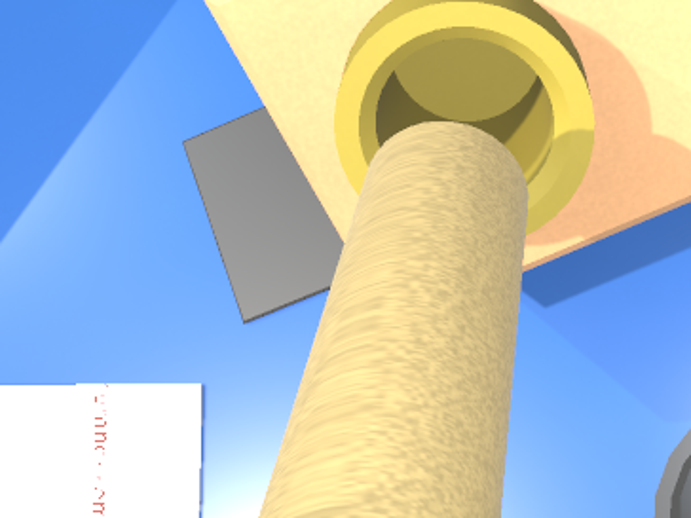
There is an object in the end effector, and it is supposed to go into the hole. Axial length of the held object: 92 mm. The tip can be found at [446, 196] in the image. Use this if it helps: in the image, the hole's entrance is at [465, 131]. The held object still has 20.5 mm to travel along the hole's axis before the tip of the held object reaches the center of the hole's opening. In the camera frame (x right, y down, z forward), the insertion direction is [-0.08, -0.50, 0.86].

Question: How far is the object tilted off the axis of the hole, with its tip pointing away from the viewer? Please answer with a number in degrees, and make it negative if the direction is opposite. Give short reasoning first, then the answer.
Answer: If it were straight, the object would be seen about 23° from end-on
It's seen about 28° from end-on
Its rear end leans 28 - 23 = 5° away from the viewer, so its tip points toward the viewer
So: -5

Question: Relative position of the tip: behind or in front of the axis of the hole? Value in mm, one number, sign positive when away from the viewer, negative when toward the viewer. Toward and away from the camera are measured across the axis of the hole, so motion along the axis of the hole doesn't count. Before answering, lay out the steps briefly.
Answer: Tip at [446, 196], hole at [465, 131]
Gap along the axis ≈ 20.5 mm
Pushed straight in, it lands at [449, 135]
Its miss has a component of 4.8 px away from the viewer
Scale that way ≈ 7.43 px/mm
Offset = 4.8 / 7.43 = 0.6 mm
So: 0.6

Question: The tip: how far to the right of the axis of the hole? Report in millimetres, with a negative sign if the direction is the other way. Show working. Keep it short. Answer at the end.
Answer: Tip at [446, 196], hole at [465, 131]
Gap along the axis ≈ 20.5 mm
Pushed straight in, it lands at [449, 135]
Its miss has a component of 16.2 px to the left
Scale that way ≈ 7.83 px/mm
Offset = 16.2 / 7.83 = 2.1 mm
So: -2.1

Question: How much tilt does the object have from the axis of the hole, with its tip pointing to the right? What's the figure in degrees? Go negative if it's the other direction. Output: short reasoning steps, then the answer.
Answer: Tip at [446, 196]
50 mm back along its center line: [392, 469]
If it were straight, that would be at [436, 429]
The difference has a component of 43.9 px to the left
At about 12.05 px/mm, that's 43.9 / 12.05 = 3.6 mm
Its rear end leans asin(3.6 / 50) = 4° that way, so its tip points to the right
So: 4
